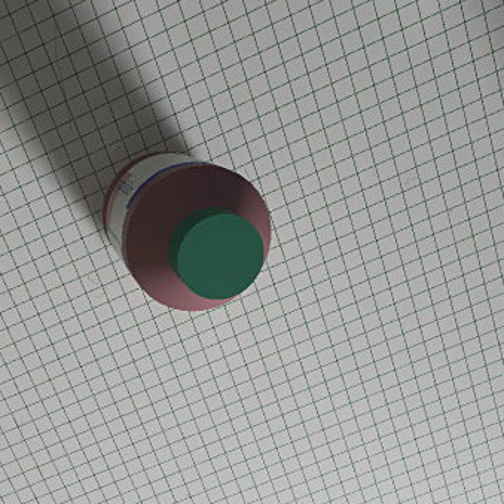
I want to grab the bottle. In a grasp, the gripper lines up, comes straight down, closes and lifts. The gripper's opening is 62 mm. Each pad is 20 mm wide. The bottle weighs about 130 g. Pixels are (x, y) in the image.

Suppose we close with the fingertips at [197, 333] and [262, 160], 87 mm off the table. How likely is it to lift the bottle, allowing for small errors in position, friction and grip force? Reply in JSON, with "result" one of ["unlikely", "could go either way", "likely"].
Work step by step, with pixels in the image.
Way in: clear.
The fingers overlap it by 18 mm from their tips.
Width at the pads: 28 mm
Once gripped, the pads press on it about 20° from head-on.
Weight: about 130 g
Center of mass: [181, 227], 6 mm horizontally from the middle of where it's gripped
The pads can hold that.
Answer: {"result": "likely"}
